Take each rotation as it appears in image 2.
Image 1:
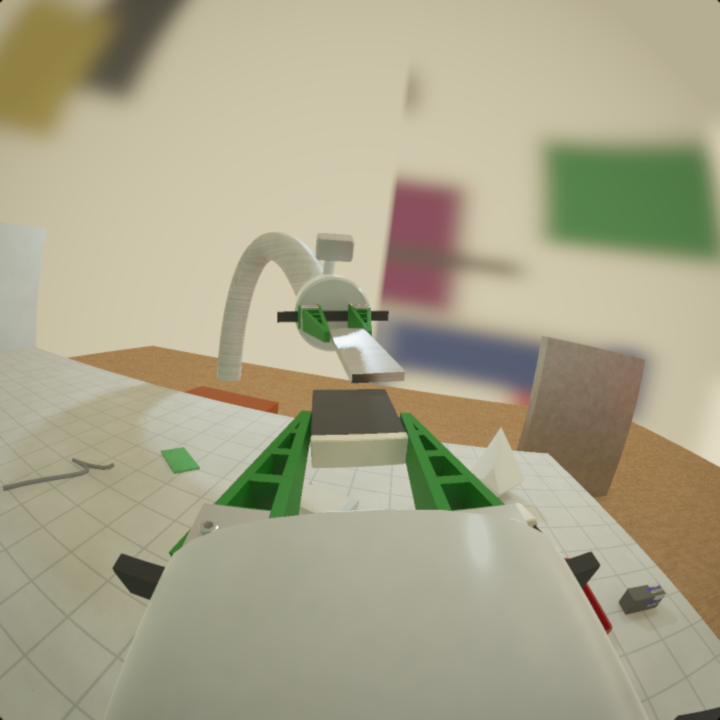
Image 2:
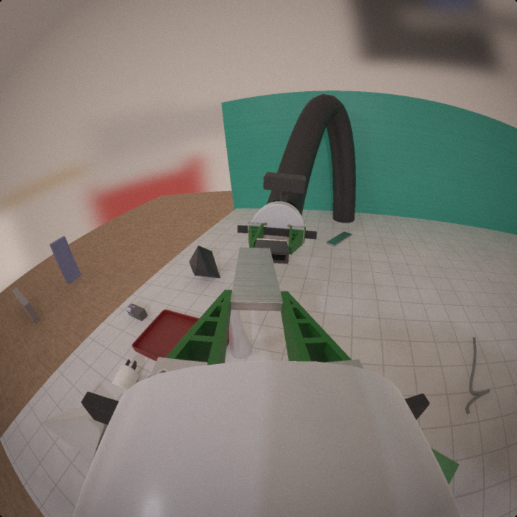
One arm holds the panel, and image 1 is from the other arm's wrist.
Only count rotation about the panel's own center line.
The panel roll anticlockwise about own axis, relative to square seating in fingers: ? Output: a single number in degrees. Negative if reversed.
0

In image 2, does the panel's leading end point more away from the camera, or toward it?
away
